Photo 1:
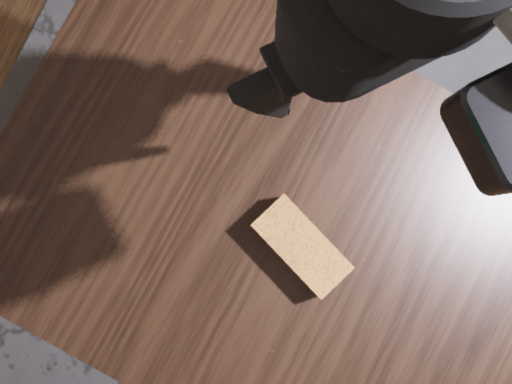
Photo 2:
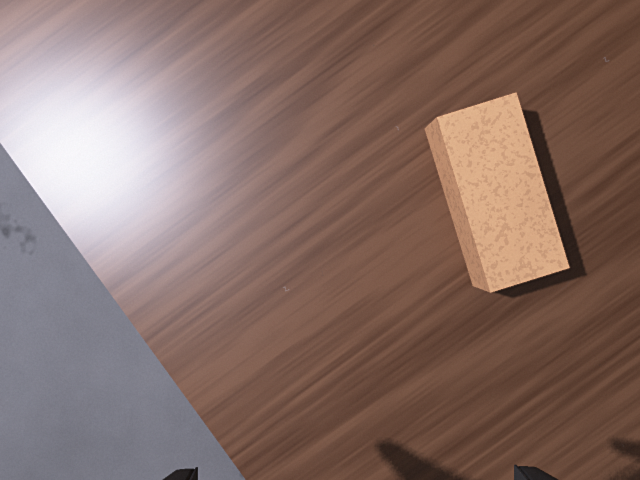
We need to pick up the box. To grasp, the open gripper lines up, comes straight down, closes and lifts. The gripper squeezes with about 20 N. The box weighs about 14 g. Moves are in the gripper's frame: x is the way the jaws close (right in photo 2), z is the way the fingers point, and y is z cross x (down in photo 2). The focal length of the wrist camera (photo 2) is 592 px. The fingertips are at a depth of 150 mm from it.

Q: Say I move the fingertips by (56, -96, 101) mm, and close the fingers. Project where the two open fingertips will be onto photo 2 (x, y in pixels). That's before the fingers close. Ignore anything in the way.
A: (378, 147) and (567, 146)

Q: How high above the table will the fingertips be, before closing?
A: 2 mm

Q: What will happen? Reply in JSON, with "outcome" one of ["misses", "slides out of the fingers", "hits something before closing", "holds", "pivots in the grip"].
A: {"outcome": "holds"}

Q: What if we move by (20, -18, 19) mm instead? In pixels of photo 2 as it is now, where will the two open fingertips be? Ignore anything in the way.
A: (280, 382) and (560, 381)

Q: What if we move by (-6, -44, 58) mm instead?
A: (212, 281) and (440, 280)

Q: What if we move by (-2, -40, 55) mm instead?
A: (224, 292) and (455, 290)

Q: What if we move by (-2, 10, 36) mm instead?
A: (213, 456) and (467, 455)

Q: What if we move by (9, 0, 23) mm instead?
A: (245, 442) and (520, 440)

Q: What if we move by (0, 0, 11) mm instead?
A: (206, 457) and (500, 455)
